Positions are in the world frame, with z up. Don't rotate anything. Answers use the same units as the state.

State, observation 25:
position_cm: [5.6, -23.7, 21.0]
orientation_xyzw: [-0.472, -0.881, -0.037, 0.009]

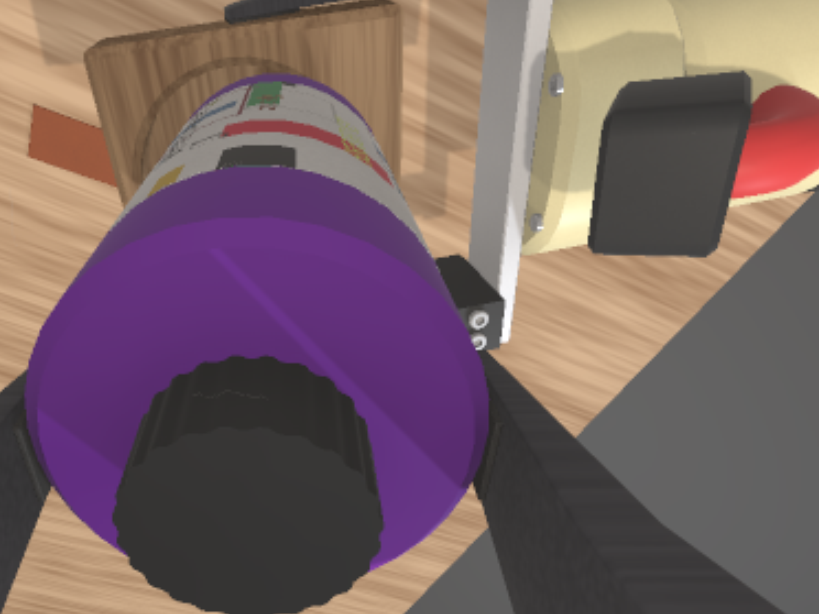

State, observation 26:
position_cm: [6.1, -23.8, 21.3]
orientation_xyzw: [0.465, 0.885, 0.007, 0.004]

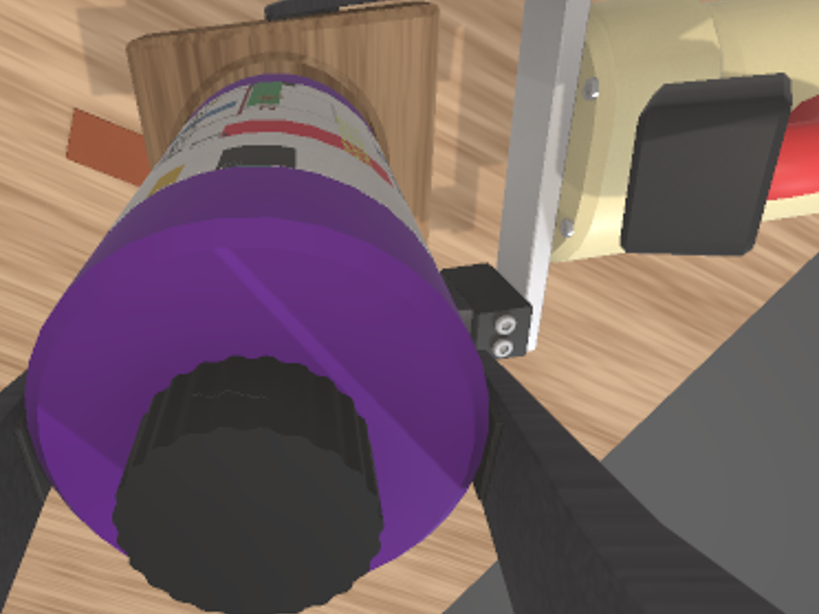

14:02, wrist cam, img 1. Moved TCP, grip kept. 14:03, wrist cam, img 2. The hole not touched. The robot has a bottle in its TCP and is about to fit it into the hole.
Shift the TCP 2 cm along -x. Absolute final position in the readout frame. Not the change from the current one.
[4.1, -23.8, 21.3]

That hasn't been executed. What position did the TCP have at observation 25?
[5.6, -23.7, 21.0]

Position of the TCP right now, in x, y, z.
[6.1, -23.8, 21.3]
